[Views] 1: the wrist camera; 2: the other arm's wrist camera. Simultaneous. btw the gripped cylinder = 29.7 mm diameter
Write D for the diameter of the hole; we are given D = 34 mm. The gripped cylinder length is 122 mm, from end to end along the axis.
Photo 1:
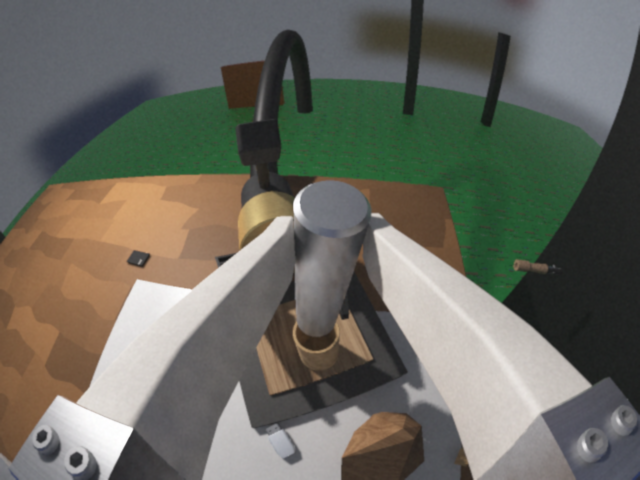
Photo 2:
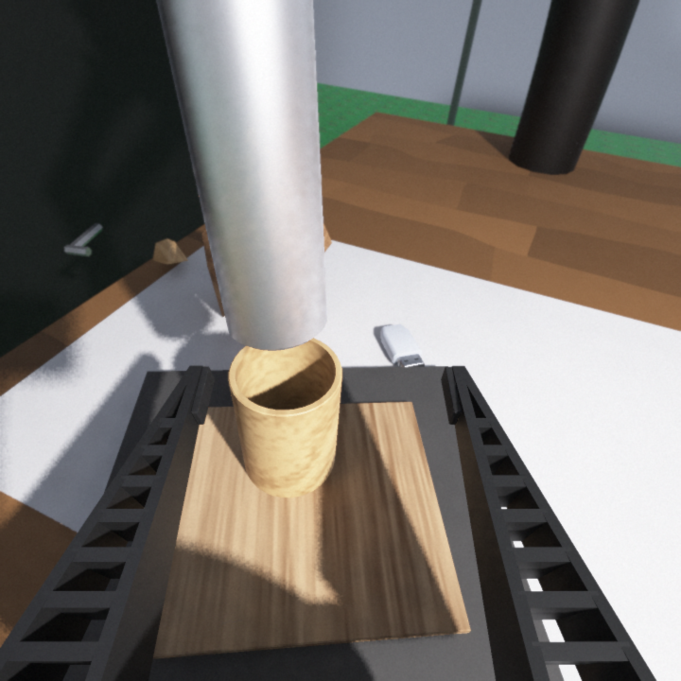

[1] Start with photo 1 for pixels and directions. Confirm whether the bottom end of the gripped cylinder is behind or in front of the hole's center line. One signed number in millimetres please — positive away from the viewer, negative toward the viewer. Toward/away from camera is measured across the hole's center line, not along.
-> +1.5
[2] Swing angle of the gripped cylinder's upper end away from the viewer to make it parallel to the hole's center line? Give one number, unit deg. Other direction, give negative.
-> +6
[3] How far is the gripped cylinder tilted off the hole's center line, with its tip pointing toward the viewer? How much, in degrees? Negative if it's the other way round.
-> -6
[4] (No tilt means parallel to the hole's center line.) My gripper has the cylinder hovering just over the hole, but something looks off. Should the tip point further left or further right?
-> Further right.
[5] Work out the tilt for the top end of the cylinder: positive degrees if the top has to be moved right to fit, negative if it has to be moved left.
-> -5°
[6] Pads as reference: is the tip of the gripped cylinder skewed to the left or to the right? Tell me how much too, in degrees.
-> 6 degrees left
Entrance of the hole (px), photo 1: [316, 331]
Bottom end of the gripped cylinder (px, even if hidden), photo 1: [316, 318]
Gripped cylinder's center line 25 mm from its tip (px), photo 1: [318, 306]
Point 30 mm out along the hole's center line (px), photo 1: [314, 315]
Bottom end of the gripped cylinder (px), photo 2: [278, 325]
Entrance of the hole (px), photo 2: [286, 369]
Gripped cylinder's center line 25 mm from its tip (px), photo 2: [268, 247]
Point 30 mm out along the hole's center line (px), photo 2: [282, 299]
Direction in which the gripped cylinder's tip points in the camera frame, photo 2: [0.02, 0.81, 0.58]
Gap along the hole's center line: 21.2 mm
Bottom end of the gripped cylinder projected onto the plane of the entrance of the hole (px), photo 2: [281, 372]
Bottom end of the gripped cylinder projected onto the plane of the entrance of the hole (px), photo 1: [317, 329]
